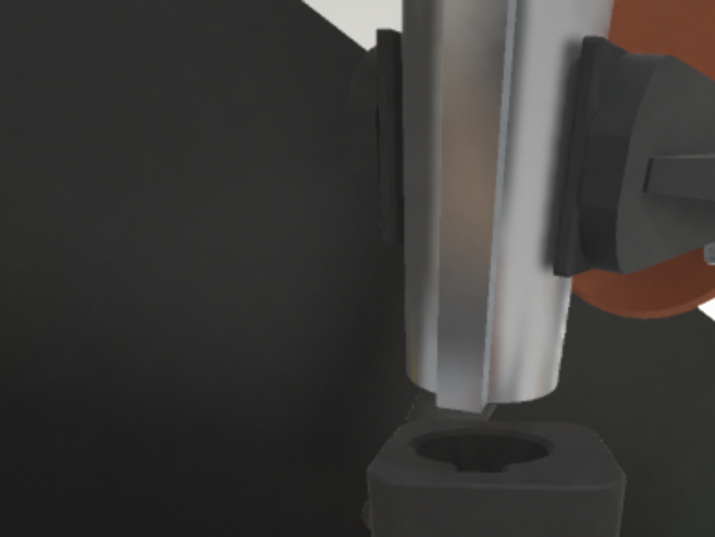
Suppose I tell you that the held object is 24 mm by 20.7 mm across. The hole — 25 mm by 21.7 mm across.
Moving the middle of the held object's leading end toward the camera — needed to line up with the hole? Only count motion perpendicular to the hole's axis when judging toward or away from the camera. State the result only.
No

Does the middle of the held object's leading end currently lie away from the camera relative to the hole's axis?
No

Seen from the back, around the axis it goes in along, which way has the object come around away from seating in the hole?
Clockwise

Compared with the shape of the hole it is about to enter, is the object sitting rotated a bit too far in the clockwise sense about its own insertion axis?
Yes

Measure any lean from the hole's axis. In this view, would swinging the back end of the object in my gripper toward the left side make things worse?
No

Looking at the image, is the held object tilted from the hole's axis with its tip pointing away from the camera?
Yes

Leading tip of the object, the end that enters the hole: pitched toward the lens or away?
Away

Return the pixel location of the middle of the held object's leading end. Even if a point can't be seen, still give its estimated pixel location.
(482, 376)

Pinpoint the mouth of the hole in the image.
(481, 444)

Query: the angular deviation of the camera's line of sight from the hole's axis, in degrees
75.8°

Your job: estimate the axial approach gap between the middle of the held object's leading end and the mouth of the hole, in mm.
11.7 mm

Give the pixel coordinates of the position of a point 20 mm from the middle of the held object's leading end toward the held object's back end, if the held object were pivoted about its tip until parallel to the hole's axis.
(484, 207)

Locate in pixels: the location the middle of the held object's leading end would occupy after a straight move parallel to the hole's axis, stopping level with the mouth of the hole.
(481, 459)

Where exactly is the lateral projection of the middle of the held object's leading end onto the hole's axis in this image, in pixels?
(482, 368)

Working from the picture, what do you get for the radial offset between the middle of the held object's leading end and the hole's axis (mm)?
8.8 mm
